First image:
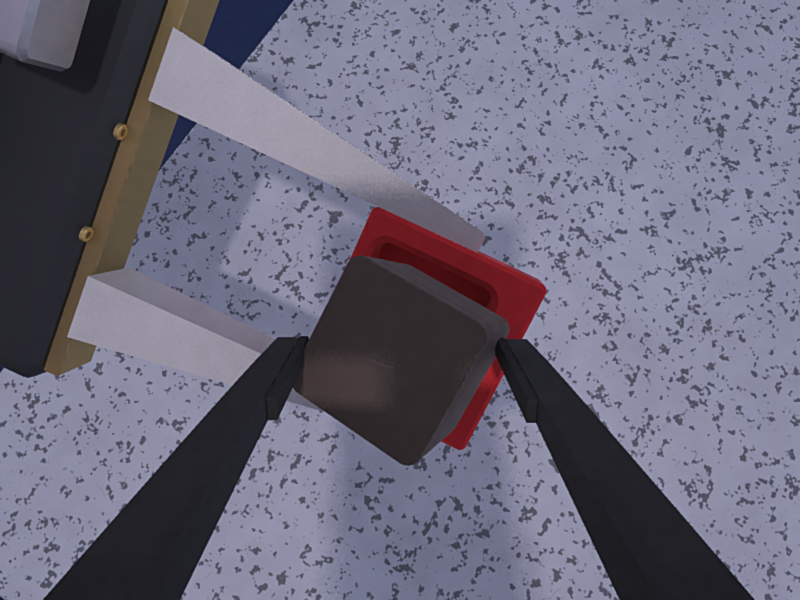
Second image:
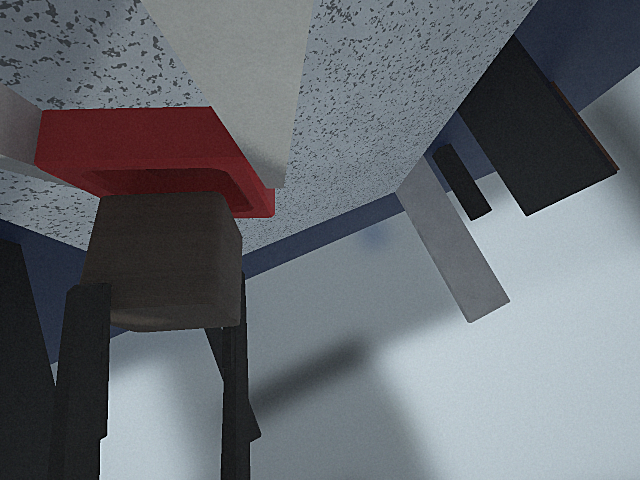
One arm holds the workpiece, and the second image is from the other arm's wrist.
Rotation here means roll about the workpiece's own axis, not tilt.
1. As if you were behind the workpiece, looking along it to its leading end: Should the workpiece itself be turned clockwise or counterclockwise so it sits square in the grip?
counterclockwise
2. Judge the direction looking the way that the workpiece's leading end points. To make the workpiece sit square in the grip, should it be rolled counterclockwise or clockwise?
counterclockwise
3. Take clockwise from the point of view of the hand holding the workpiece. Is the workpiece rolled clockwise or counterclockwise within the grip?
clockwise
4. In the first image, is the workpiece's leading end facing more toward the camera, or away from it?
away
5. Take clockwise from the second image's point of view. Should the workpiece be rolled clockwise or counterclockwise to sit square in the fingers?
counterclockwise
